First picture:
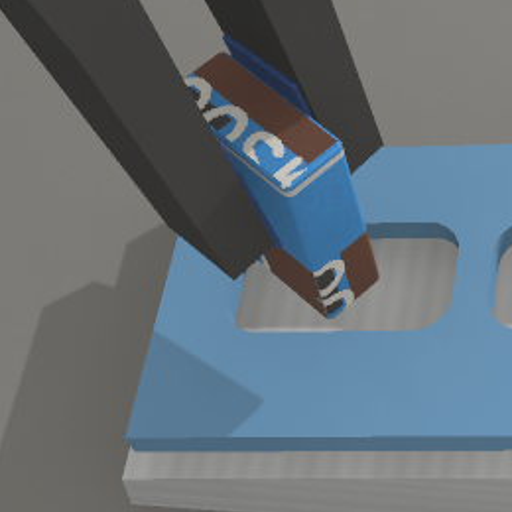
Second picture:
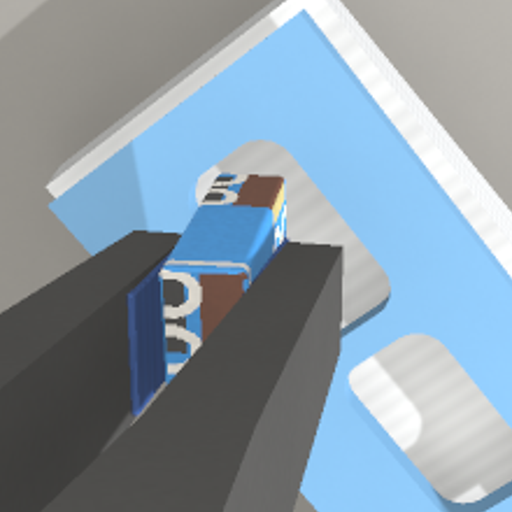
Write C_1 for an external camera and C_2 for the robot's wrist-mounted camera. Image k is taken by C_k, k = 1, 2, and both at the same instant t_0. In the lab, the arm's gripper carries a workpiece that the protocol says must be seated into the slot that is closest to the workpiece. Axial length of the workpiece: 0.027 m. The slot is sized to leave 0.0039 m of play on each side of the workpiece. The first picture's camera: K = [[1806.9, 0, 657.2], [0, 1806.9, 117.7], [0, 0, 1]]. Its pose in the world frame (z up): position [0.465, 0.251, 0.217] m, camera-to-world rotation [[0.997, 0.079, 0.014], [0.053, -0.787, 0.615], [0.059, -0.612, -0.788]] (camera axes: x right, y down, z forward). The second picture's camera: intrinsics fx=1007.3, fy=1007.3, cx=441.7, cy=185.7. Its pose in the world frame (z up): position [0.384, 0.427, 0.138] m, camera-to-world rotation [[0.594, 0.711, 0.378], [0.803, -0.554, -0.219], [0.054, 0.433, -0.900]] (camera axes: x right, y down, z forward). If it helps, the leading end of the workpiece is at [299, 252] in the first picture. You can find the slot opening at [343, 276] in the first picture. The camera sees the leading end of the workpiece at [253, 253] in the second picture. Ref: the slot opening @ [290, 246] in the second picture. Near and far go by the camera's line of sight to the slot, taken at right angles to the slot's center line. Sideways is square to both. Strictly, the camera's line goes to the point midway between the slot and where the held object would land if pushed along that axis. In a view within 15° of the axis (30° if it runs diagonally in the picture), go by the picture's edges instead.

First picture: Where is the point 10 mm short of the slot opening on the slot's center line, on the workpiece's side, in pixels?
[323, 232]
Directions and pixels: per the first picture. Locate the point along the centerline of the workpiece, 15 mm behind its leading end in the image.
[275, 181]
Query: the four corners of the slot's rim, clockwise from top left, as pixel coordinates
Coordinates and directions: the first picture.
[245, 225], [463, 221], [447, 329], [220, 332]
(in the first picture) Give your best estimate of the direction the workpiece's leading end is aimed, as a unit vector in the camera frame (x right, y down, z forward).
[0.04, 0.62, 0.78]
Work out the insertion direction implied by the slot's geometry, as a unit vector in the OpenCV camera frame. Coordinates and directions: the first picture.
[0.11, 0.62, 0.78]
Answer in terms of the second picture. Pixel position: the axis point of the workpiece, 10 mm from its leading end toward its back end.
[238, 289]
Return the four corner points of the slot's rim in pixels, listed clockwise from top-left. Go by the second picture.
[173, 195], [267, 125], [404, 296], [310, 358]
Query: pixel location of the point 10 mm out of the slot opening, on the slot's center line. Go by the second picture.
[275, 275]
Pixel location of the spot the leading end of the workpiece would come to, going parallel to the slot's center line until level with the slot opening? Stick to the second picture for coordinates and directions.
[265, 232]
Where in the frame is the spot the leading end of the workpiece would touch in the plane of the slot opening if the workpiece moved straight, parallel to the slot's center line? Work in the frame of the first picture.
[315, 285]
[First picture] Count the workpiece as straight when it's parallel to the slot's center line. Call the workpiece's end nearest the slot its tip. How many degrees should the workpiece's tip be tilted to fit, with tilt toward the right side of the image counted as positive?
3.8°
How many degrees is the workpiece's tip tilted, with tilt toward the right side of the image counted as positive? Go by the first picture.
-3.8°
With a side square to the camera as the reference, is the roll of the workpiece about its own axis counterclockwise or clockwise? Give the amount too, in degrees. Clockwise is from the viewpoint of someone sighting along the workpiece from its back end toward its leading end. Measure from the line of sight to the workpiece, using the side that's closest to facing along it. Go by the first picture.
25.5 deg counterclockwise
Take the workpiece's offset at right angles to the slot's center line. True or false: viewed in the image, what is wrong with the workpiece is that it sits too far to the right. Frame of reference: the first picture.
False
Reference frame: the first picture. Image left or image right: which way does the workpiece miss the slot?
Image left
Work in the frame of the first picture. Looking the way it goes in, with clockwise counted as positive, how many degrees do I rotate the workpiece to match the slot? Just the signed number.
-39.3
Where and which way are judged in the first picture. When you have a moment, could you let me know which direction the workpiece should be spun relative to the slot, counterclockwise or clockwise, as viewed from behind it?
Counterclockwise
